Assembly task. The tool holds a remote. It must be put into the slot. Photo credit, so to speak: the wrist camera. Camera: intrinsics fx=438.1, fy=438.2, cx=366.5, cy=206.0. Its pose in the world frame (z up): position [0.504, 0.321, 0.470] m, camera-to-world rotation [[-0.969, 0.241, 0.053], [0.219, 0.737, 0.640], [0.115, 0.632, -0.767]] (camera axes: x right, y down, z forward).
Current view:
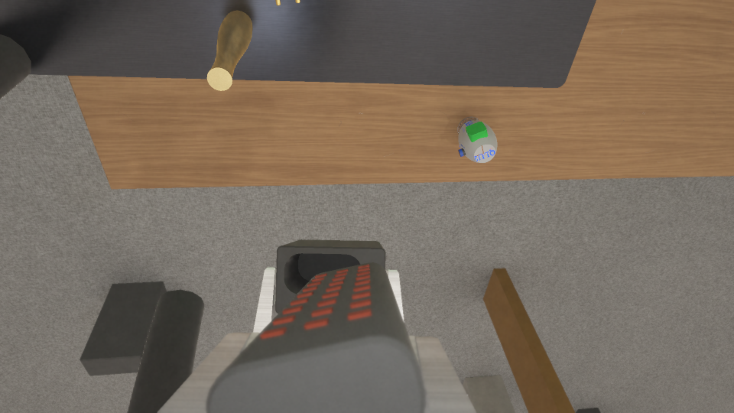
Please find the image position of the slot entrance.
[322, 274]
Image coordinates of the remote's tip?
[348, 287]
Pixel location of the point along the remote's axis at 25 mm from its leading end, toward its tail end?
[346, 296]
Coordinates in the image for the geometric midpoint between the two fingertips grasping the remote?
[333, 342]
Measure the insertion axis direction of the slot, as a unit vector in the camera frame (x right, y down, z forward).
[-0.01, 0.03, 1.00]
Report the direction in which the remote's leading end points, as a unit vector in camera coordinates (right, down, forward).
[0.00, 0.03, 1.00]
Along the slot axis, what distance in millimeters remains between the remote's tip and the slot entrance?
Hard to tell from nearly end-on: probably 17 to 41 mm. A look from the side would help.
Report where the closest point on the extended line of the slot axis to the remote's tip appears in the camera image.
[318, 280]
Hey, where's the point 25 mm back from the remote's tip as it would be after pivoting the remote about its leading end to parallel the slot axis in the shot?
[347, 296]
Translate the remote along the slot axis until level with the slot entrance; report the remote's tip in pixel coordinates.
[350, 280]
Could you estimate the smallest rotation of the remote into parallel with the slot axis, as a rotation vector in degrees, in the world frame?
[0, -1, 0]
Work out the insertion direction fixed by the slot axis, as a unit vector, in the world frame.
[0.07, 0.66, -0.75]
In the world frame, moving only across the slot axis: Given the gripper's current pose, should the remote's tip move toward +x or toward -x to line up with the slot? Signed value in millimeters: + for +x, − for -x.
13
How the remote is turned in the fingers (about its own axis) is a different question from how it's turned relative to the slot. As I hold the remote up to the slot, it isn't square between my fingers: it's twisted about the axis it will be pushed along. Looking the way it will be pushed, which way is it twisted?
Counterclockwise
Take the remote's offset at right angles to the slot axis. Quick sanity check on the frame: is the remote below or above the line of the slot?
Below
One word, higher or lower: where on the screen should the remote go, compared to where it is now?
higher
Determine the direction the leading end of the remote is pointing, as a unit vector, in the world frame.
[0.06, 0.66, -0.75]
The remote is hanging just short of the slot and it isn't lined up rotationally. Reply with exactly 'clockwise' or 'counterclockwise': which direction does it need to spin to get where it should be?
clockwise
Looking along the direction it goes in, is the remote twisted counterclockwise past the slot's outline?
Yes.
